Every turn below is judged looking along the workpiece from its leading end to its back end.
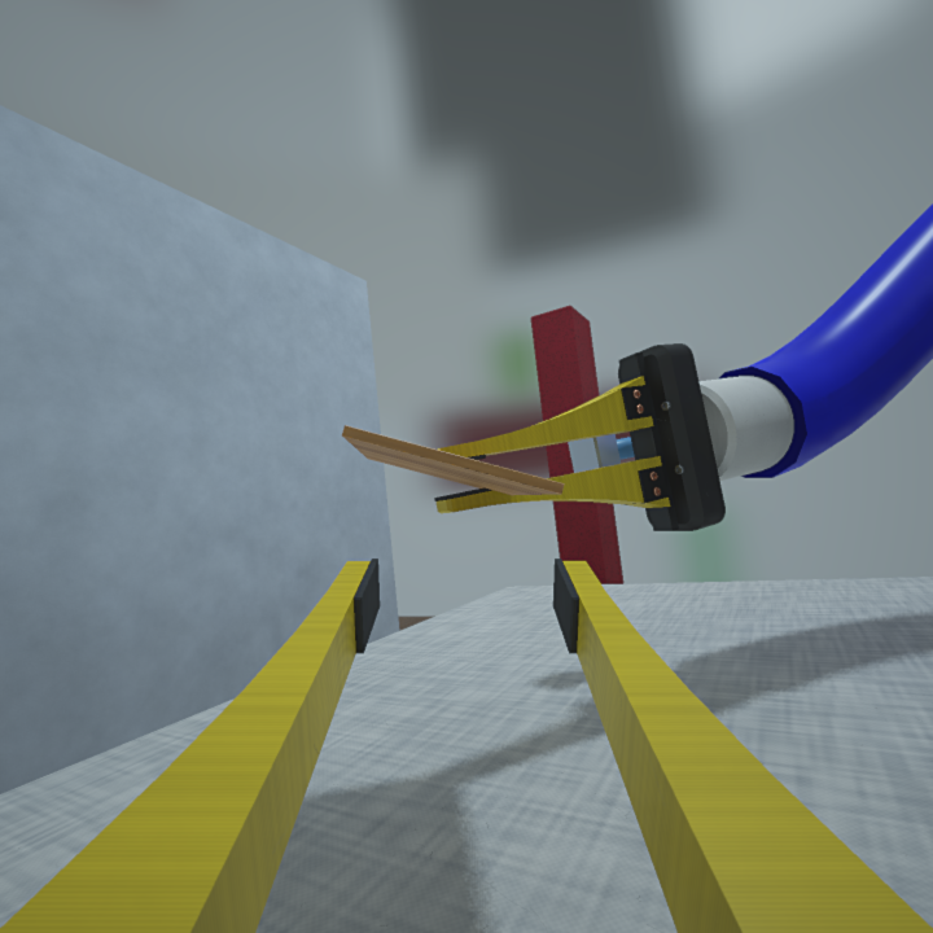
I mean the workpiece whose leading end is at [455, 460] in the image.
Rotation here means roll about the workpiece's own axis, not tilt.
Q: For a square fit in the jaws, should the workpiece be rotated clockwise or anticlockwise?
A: Anticlockwise
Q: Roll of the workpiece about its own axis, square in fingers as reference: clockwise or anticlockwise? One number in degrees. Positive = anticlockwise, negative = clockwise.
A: -26
